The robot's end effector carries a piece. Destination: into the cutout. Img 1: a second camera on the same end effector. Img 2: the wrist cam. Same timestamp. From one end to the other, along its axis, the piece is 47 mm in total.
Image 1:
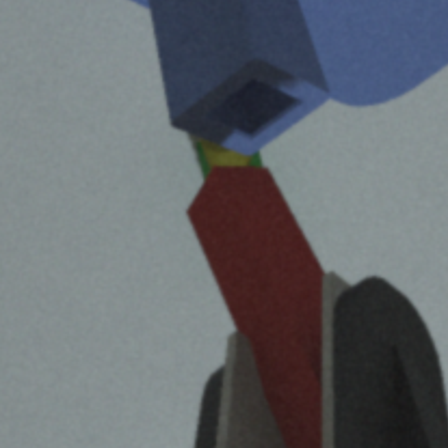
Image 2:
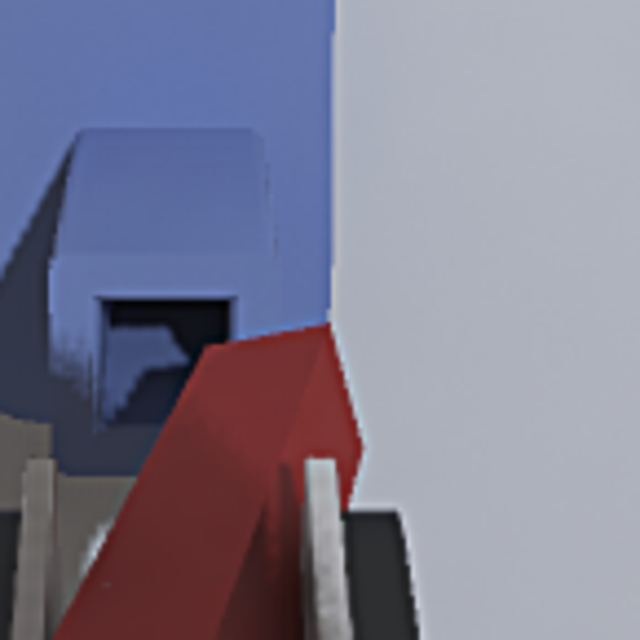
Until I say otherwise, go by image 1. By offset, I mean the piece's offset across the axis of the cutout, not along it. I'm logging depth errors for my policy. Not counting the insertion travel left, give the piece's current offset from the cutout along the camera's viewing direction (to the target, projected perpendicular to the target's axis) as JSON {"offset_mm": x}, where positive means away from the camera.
{"offset_mm": 5.4}
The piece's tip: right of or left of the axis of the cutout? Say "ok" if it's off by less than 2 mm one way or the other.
left
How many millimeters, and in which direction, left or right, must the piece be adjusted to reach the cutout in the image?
5.4 mm, right
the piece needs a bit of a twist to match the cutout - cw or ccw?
cw
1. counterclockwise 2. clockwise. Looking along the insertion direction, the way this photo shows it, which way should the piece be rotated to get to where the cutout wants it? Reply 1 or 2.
2
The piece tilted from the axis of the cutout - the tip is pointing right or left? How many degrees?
left, 11 degrees
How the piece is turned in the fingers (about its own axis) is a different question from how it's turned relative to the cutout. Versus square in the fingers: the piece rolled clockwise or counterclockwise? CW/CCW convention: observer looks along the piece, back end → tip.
counterclockwise
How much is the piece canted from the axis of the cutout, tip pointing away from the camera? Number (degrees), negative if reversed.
6
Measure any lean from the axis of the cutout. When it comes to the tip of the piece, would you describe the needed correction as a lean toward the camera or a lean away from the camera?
Toward
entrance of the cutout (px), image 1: (252, 110)
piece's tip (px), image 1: (227, 189)
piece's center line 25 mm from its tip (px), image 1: (312, 365)
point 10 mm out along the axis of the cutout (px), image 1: (270, 177)
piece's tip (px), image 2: (284, 396)
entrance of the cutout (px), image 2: (165, 366)
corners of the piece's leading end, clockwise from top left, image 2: (206, 346), (329, 322), (364, 448), (240, 470)
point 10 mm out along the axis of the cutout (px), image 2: (164, 436)
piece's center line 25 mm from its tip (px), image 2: (205, 600)
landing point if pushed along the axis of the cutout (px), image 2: (278, 350)
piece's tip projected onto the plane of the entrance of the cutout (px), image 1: (217, 143)
